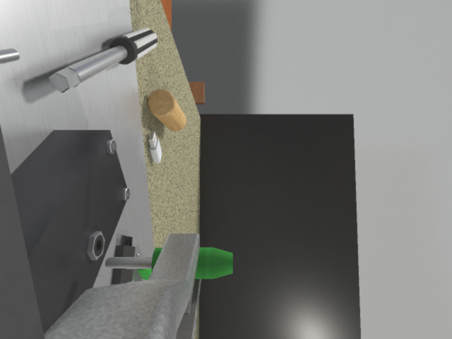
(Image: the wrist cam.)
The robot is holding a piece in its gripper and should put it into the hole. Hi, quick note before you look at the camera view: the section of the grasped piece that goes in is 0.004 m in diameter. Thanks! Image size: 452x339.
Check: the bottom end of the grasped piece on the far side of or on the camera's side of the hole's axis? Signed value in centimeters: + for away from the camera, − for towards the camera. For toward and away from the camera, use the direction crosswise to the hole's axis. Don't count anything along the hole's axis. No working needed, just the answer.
-0.65
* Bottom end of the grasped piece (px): (106, 262)
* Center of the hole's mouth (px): (98, 245)
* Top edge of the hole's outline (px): (99, 239)
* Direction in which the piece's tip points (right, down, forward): [-1.00, 0.00, 0.01]
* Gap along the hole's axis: 0.66 cm
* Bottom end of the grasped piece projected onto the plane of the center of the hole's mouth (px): (89, 262)
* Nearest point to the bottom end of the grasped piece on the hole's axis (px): (115, 245)
